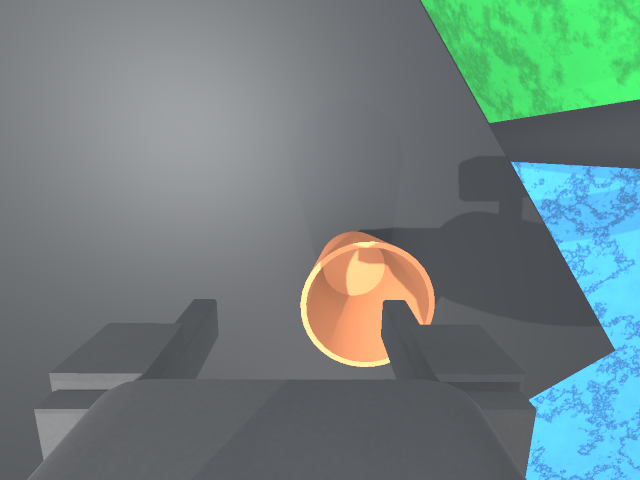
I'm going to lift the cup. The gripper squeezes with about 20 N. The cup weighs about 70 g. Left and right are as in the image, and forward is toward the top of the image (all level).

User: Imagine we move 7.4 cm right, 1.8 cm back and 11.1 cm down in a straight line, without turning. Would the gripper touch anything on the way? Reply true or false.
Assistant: false
